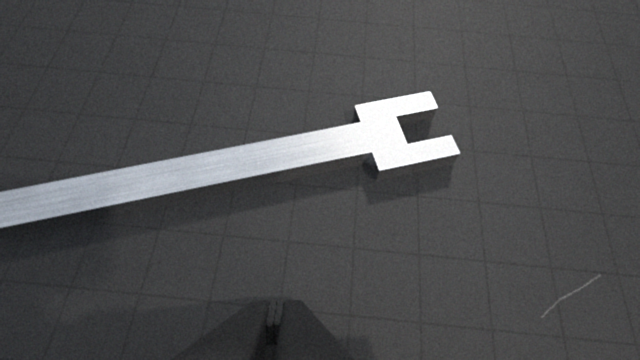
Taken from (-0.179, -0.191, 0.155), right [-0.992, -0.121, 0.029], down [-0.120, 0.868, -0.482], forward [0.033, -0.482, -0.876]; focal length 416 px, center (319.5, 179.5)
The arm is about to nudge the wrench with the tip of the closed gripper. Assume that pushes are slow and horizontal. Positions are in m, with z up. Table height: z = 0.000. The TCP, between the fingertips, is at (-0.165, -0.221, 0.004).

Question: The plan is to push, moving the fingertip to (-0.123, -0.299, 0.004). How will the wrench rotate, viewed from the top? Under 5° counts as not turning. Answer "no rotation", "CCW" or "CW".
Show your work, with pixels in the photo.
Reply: The push goes from (277, 308) to (214, 119).
In the photo, it goes mostly up.
The center of mass is at (254, 165).
The push's line passes left of the center of mass.
Pushing up, left of the center of mass, turns it clockwise.
Answer: CW
